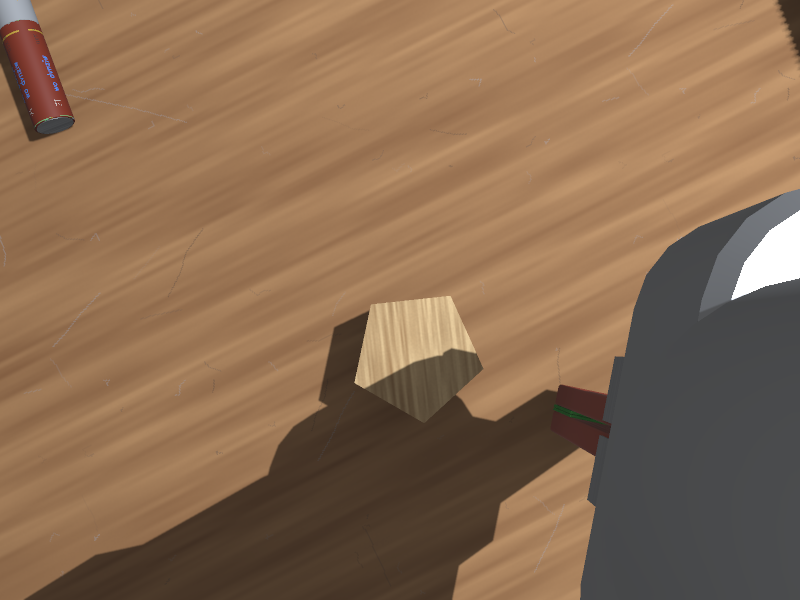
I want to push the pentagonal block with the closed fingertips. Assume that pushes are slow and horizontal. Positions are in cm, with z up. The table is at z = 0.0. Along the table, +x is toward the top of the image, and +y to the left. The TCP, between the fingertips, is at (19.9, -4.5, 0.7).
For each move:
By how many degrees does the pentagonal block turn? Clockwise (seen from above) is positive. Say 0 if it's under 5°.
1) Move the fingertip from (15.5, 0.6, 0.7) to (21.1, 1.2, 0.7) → 0
